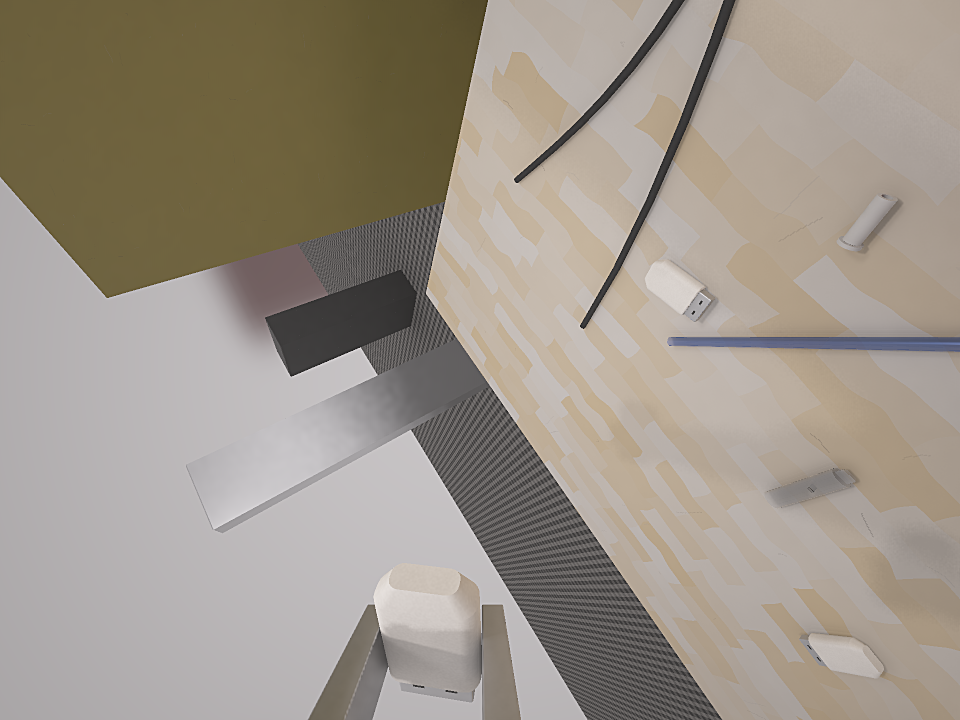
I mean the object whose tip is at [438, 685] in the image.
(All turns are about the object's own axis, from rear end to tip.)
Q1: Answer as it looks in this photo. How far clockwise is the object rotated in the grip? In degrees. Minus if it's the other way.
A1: 8.7
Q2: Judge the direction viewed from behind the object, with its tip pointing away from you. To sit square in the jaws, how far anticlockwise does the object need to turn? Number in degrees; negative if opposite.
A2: 8.7
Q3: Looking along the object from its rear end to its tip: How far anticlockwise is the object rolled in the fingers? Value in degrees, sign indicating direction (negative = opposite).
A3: -8.7
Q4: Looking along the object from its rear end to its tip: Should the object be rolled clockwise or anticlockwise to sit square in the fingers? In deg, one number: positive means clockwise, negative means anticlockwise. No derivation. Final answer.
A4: -8.7
